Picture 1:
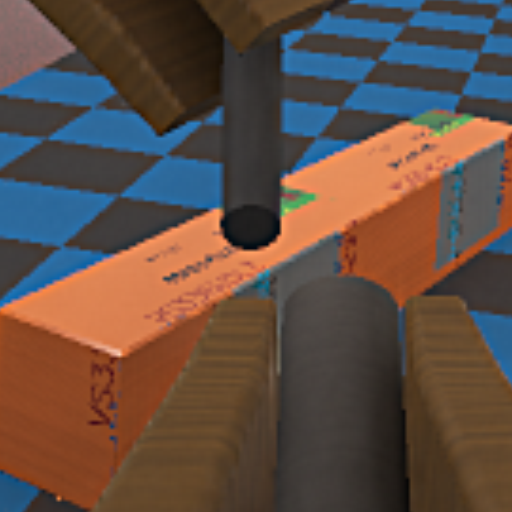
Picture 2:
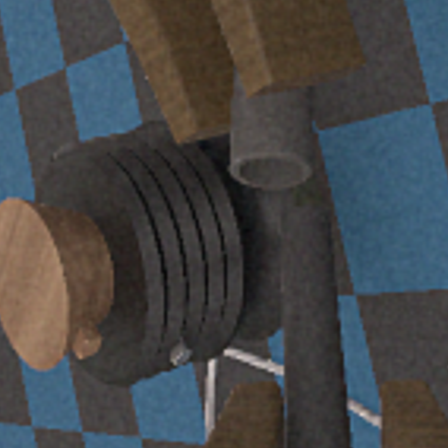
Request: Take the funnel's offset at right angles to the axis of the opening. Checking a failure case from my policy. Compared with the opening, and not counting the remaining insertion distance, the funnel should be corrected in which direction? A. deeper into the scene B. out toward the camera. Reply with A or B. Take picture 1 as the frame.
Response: A
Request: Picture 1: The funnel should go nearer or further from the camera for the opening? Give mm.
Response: Further, 1 mm.
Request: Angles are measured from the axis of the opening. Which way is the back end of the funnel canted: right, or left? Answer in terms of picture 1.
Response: It's canted left.
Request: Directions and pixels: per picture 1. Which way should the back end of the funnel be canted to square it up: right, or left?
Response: It should be canted right.
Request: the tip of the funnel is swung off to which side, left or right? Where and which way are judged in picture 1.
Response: right
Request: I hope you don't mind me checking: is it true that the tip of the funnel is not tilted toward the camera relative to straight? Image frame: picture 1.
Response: No
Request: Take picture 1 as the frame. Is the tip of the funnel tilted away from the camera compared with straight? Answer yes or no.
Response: no
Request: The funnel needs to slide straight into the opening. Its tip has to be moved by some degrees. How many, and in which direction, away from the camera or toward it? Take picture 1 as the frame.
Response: 3 degrees, away from the camera.
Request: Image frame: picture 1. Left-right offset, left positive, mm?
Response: 10 mm
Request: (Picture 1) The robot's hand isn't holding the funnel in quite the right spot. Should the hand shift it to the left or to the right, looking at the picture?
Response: It should shift it to the right.
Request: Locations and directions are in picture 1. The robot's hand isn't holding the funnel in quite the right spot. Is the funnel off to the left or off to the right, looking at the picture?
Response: It's off to the left.
